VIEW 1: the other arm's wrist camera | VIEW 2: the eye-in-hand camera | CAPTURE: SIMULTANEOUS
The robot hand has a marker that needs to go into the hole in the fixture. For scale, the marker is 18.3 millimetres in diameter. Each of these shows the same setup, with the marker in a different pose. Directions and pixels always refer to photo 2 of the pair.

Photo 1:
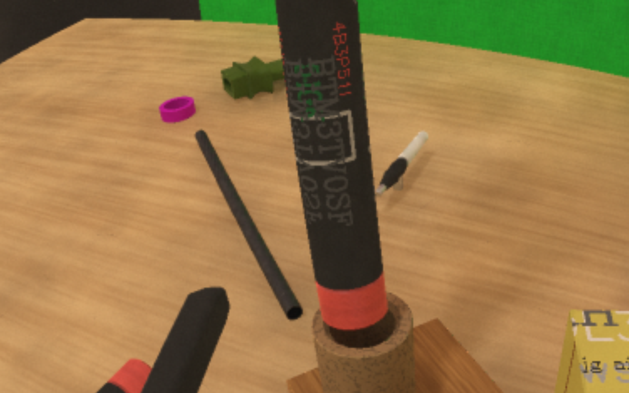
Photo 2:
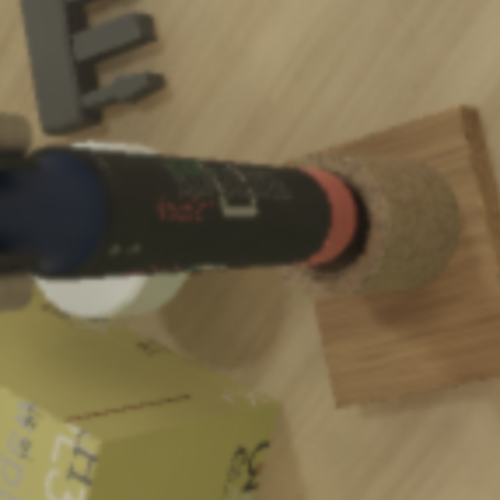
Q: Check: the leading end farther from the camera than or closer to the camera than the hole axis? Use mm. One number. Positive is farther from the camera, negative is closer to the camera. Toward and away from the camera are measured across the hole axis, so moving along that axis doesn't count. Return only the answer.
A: 0.3
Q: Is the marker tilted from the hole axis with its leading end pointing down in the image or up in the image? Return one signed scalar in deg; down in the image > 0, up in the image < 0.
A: 1
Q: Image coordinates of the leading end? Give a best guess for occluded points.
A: (313, 216)
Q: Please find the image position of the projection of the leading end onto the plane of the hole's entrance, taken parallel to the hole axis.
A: (322, 216)

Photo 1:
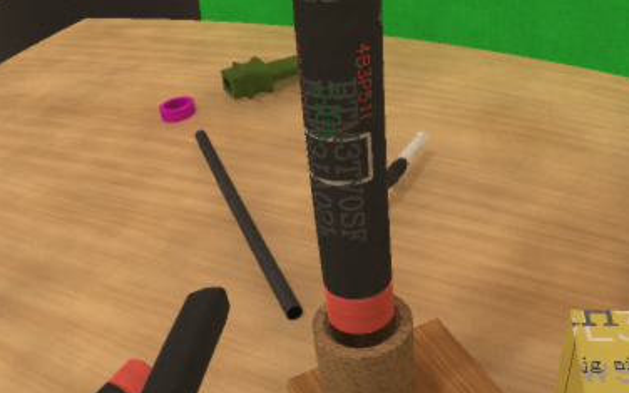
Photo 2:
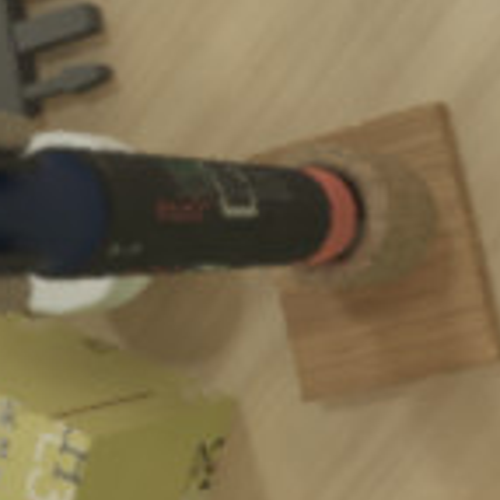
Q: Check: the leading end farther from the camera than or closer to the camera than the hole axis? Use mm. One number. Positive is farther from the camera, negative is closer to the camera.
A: 0.0
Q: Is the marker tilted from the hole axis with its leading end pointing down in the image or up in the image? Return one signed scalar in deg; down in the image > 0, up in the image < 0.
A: 0
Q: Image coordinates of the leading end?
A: (313, 216)
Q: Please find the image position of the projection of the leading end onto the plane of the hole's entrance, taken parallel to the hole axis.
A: (318, 216)

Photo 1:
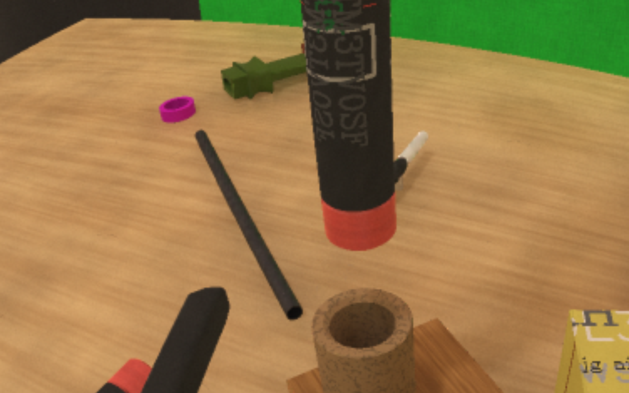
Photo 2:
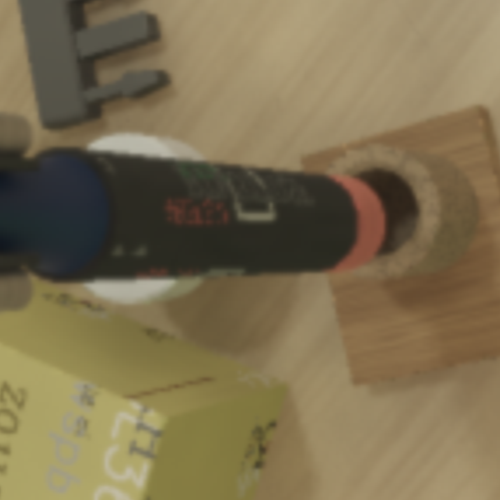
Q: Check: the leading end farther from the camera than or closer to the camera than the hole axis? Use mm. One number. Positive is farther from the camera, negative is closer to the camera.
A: -3.4
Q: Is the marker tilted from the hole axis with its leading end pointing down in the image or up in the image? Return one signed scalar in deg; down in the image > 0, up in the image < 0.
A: 1
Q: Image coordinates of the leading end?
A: (342, 224)
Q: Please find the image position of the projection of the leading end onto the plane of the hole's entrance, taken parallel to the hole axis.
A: (389, 224)

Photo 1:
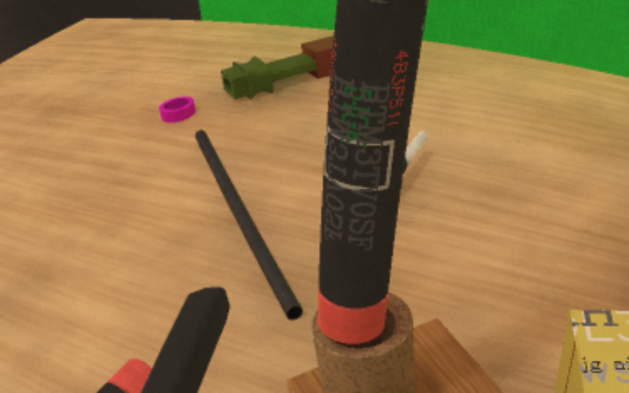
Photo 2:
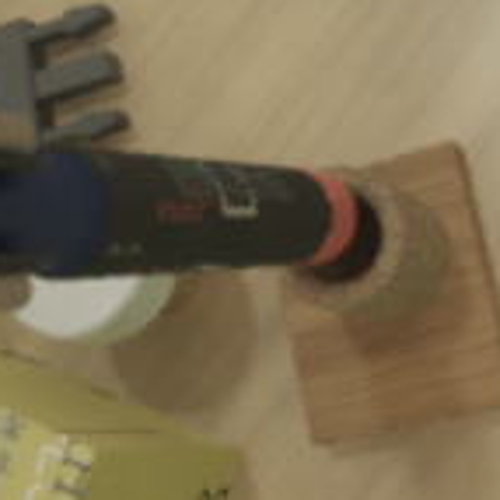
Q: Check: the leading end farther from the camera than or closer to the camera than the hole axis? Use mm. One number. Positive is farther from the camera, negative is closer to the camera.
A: 4.4
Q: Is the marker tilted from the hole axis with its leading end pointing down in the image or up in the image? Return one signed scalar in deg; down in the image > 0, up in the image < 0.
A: -8
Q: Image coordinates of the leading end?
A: (313, 216)
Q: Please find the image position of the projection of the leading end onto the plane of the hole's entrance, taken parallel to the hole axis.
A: (318, 218)

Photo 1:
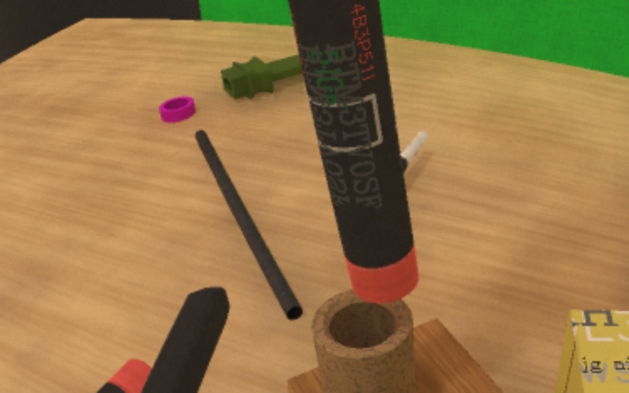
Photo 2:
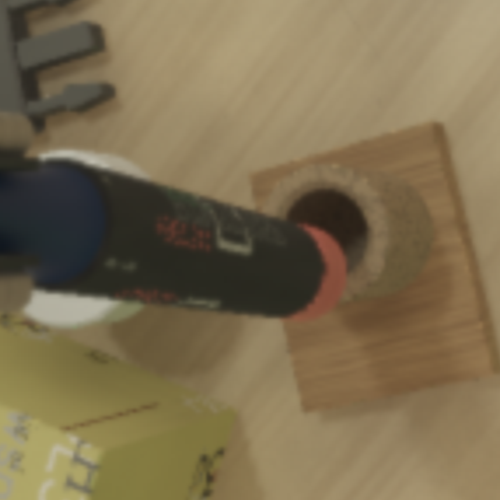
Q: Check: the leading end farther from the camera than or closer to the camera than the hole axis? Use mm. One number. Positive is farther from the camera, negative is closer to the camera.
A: 0.0
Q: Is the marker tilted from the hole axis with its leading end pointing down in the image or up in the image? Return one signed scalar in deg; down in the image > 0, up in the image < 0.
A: 6
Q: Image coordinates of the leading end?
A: (304, 274)
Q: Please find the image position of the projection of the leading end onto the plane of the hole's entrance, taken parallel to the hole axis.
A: (324, 272)
